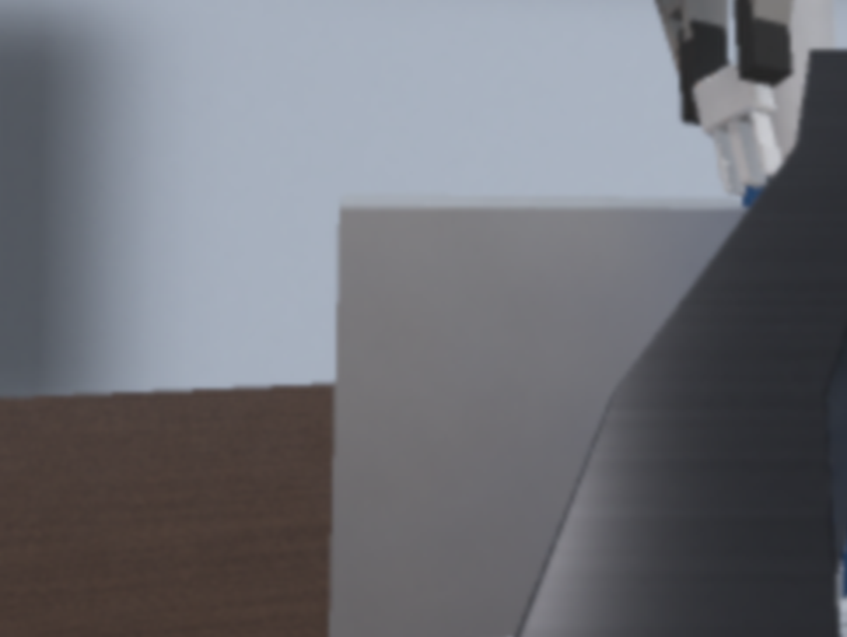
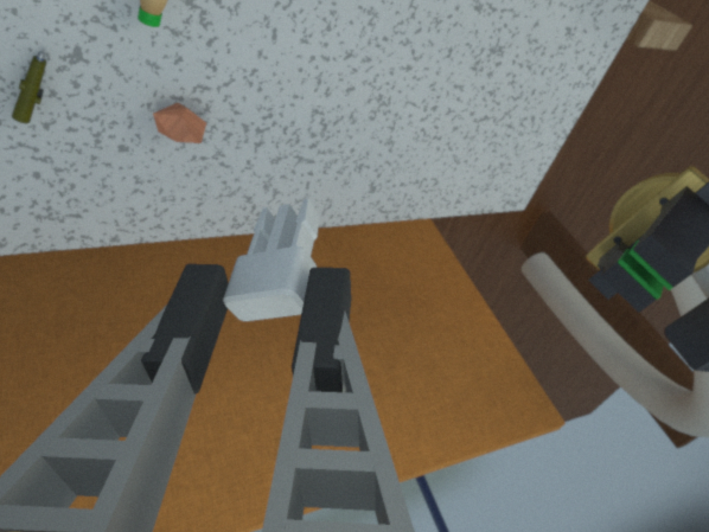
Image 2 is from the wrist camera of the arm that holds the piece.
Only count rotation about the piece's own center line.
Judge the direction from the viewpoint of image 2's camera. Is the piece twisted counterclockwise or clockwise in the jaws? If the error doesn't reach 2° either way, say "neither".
counterclockwise
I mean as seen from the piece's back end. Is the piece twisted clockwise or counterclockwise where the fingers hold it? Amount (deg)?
counterclockwise, 20°
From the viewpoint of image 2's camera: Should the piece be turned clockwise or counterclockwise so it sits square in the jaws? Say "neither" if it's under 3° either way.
clockwise
